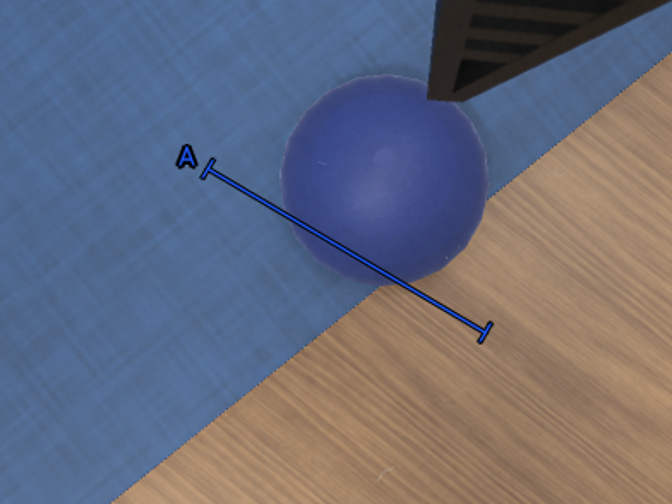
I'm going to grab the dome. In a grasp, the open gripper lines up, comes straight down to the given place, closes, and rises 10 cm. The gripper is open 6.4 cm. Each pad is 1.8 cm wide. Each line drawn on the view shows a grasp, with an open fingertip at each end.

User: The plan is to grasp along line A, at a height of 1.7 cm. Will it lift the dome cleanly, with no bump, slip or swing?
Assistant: No.
